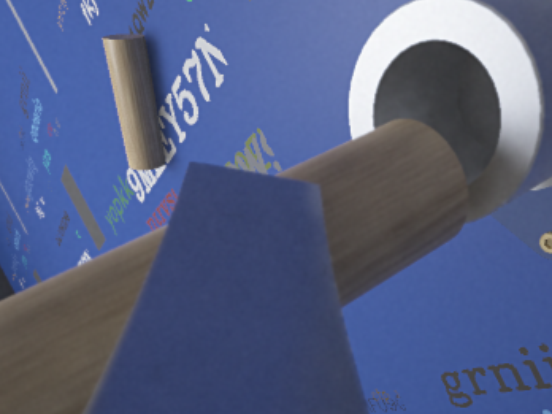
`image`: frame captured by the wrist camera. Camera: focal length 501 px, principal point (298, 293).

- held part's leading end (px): (415, 184)
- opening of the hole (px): (430, 121)
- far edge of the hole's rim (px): (377, 146)
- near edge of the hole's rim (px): (497, 90)
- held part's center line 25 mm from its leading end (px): (293, 250)
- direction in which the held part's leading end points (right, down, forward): [0.80, -0.47, 0.38]
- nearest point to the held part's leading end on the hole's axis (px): (412, 127)
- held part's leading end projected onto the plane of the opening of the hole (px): (432, 176)

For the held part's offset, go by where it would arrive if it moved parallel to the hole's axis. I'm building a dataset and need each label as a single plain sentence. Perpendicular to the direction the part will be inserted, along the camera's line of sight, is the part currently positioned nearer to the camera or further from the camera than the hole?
It is positioned further from the camera.

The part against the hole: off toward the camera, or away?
away

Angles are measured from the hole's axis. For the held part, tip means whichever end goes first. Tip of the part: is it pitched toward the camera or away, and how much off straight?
Toward, 11.4°

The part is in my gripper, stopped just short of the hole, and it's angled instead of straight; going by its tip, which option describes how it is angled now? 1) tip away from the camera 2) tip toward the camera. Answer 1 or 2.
2

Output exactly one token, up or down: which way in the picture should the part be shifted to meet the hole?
up

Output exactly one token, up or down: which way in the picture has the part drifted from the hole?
down
